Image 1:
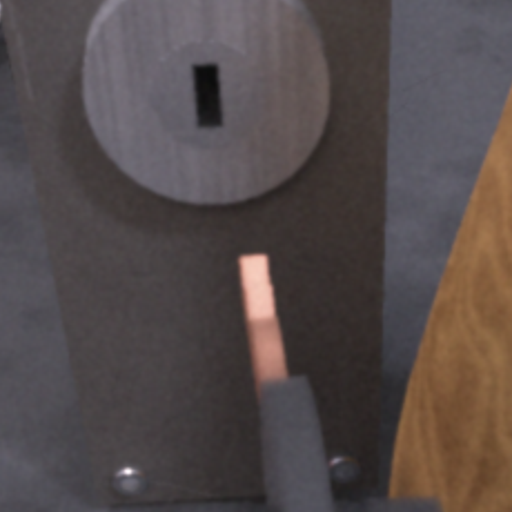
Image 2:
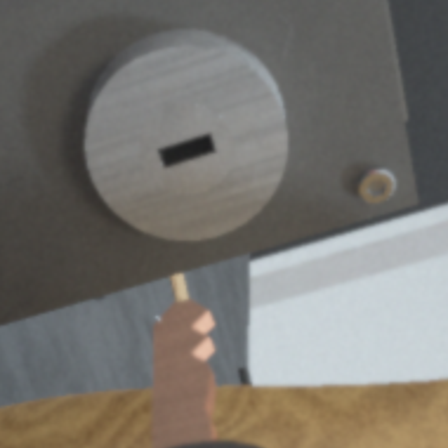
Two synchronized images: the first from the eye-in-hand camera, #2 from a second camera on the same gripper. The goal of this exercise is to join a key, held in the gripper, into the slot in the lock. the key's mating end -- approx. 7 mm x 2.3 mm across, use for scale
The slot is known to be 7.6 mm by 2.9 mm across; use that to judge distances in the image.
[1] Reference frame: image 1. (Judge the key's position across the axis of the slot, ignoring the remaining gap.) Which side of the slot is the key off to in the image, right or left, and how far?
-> Right, 3.8 mm
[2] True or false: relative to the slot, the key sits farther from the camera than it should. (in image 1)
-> True
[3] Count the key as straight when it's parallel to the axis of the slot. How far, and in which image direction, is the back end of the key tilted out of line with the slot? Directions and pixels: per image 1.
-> 4° to the right
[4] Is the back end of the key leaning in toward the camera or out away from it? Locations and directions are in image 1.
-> away
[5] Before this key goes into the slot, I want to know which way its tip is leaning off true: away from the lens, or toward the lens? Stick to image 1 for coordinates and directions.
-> Toward the lens
